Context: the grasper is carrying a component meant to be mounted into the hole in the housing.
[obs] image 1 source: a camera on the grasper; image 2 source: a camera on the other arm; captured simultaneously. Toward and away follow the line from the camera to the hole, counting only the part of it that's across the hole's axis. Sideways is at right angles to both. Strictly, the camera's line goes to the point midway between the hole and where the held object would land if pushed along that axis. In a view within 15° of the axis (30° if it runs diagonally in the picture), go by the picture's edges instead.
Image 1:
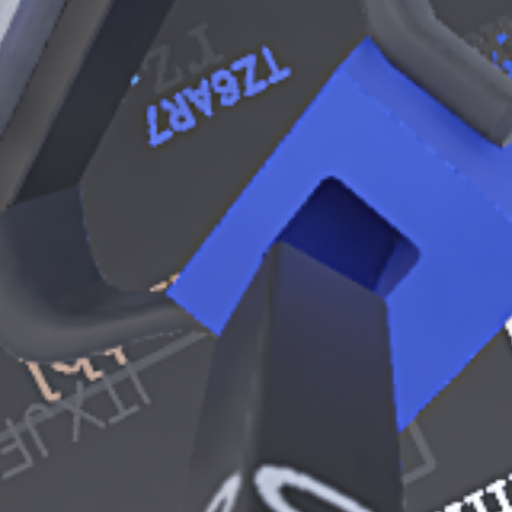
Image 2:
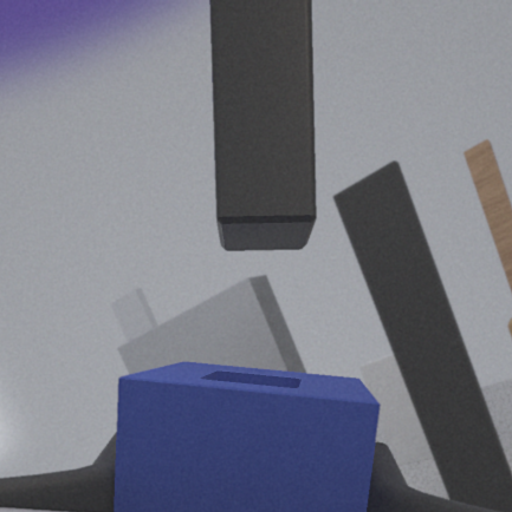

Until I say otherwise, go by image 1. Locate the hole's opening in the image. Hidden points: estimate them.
(339, 258)

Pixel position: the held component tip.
(301, 323)

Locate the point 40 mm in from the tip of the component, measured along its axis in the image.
(289, 486)

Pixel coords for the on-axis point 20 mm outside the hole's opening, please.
(305, 315)

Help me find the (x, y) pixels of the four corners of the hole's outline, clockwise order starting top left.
(329, 170), (426, 253), (348, 340), (255, 262)

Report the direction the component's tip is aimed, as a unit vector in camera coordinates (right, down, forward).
[0.04, -0.52, 0.86]

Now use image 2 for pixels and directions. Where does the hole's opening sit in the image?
(253, 378)

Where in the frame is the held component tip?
(265, 238)

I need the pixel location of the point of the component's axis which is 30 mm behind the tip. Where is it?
(260, 46)

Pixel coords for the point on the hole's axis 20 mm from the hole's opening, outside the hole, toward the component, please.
(264, 256)

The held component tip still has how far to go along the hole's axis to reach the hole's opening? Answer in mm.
22.9 mm

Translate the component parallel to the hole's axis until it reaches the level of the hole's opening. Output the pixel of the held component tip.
(253, 378)

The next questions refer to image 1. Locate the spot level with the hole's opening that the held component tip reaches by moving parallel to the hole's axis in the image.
(339, 257)

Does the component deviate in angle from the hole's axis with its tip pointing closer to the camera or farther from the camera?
Farther

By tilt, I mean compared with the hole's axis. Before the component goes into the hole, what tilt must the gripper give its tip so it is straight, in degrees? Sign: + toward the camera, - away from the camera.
+6.0°

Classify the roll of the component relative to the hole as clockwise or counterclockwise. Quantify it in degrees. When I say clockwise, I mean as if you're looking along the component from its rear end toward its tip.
Counterclockwise, 7.7 deg

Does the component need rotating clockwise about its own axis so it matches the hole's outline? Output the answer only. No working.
Yes

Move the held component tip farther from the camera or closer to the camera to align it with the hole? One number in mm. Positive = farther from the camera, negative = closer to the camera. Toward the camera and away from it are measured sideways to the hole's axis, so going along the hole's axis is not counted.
0.1

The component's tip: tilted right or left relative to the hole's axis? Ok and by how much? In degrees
Left, 9.2 deg

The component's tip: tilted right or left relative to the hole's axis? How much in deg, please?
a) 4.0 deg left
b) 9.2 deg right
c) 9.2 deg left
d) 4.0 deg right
c
